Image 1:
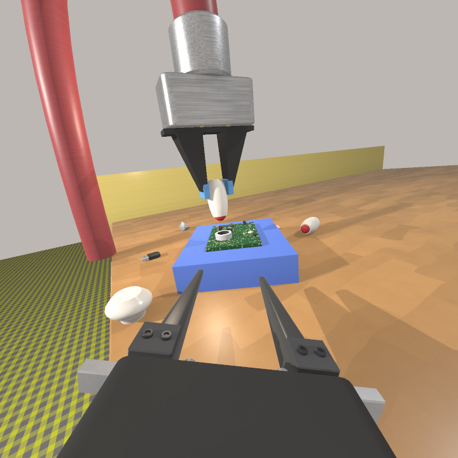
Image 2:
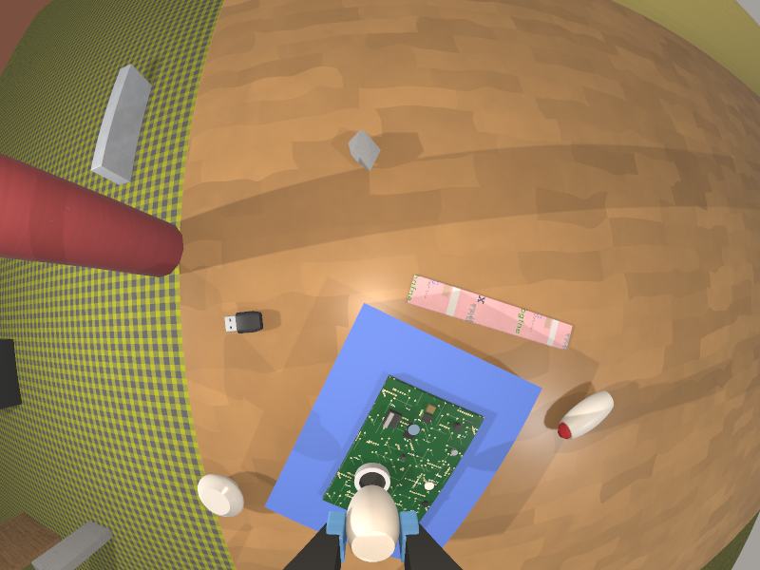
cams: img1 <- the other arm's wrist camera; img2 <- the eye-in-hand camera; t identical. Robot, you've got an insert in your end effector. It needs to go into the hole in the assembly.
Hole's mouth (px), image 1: [223, 232]
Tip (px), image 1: [220, 220]
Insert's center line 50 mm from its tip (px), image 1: [215, 185]
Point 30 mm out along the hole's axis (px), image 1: [220, 212]
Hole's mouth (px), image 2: [372, 482]
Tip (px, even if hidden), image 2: [372, 493]
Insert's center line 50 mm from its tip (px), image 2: [372, 538]
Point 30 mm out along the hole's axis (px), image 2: [372, 507]
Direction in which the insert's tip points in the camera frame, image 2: [-0.01, 0.15, 0.99]
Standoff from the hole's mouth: 18.0 mm
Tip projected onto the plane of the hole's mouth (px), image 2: [372, 480]
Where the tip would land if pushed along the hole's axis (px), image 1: [222, 232]

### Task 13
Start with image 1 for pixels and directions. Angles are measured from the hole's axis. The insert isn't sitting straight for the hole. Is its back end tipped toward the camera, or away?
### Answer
Away

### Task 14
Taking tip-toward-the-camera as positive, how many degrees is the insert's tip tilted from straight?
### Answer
5 degrees

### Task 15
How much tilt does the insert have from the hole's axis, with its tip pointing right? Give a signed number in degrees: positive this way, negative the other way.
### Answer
+1

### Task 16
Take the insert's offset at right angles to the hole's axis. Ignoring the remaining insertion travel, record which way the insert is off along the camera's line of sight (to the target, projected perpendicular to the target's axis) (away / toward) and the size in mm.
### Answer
Away, 2.1 mm

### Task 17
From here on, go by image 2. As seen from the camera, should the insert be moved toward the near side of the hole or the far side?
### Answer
far
